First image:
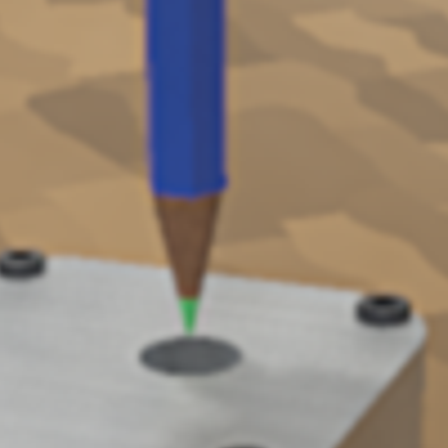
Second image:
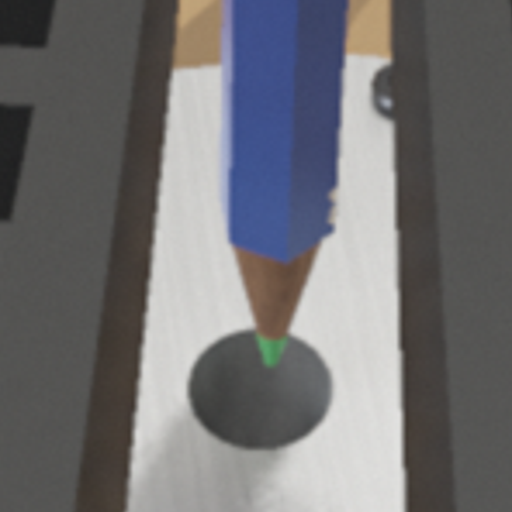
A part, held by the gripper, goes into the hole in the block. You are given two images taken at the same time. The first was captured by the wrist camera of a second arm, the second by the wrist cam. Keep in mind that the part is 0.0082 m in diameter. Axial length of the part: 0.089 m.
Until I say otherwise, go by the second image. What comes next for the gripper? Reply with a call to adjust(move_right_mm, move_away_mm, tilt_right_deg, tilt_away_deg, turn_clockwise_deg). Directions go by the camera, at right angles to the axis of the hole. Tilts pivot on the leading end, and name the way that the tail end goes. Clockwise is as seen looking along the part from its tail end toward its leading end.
adjust(-0.7, -0.5, 0, 0, 0)

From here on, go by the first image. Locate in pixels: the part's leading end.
(189, 331)

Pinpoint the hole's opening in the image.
(190, 356)

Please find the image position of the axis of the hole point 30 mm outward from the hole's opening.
(185, 56)

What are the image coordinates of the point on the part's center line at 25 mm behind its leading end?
(185, 83)

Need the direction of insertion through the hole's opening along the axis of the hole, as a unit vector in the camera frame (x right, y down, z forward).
[0.05, 0.90, 0.43]

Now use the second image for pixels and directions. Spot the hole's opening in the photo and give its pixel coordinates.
(260, 387)

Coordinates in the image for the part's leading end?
(271, 361)

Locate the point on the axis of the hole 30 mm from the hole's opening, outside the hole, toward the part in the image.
(270, 82)

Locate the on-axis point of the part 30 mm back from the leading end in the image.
(283, 51)

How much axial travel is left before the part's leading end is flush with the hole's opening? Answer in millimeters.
2.2 mm

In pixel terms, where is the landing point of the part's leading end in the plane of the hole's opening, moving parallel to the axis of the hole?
(270, 382)

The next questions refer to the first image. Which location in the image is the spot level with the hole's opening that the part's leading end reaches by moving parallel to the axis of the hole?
(190, 352)
